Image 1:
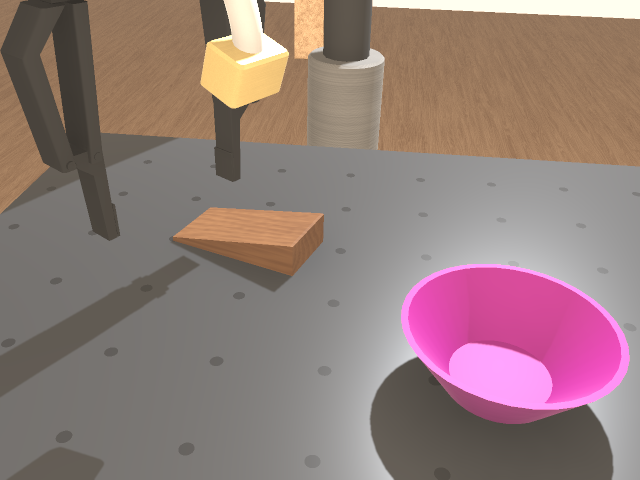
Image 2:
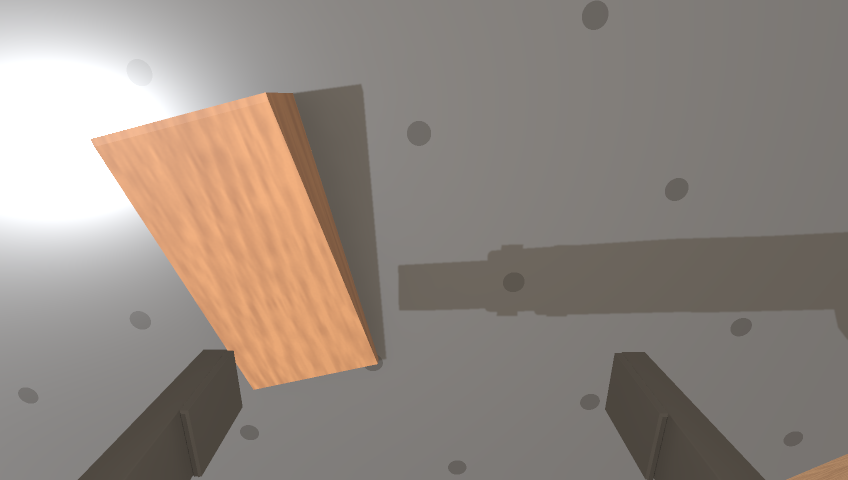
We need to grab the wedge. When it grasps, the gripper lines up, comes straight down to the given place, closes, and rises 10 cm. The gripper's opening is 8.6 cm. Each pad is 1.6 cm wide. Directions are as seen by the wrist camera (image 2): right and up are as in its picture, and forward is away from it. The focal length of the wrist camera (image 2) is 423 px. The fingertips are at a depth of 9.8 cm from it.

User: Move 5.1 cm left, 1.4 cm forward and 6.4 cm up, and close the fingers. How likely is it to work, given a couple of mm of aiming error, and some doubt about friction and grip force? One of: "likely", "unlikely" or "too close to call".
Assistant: likely

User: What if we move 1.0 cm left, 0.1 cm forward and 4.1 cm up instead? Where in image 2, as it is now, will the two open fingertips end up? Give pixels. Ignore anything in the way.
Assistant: [197, 202] and [562, 204]
